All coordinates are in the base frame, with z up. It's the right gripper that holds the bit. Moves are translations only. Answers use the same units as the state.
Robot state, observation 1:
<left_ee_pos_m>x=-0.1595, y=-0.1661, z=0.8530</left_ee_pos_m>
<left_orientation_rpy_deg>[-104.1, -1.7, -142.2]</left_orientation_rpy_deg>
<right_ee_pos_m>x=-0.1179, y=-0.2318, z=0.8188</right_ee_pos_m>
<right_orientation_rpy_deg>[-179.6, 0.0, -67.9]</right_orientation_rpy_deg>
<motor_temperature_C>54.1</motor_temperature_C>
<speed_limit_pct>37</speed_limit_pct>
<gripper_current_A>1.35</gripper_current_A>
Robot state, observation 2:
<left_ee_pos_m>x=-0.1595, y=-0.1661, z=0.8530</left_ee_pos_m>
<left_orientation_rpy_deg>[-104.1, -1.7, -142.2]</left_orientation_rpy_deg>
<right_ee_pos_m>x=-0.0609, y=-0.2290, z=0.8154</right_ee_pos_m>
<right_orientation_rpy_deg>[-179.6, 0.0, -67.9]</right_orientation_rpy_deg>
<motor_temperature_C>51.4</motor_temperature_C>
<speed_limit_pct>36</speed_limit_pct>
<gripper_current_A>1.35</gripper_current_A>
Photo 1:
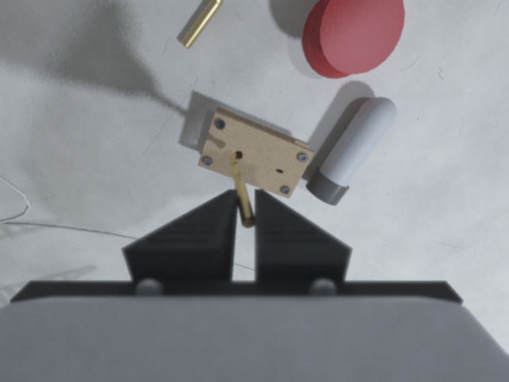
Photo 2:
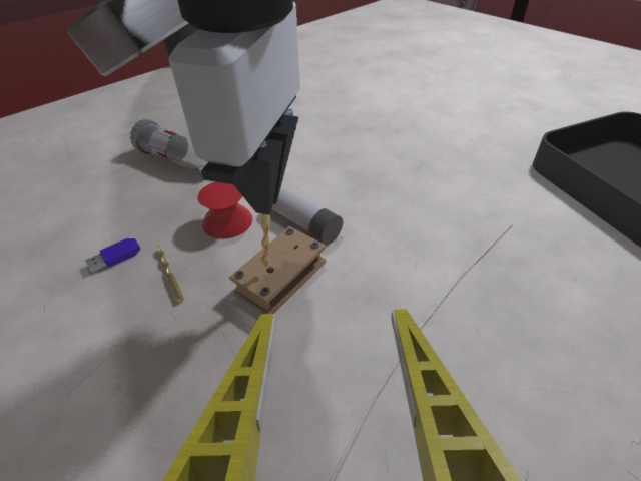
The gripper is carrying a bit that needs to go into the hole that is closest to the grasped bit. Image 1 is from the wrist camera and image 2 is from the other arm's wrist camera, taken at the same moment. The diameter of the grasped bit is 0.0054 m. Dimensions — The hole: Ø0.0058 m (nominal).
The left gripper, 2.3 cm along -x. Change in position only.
x=-0.0230, y=0.0000, z=0.0000
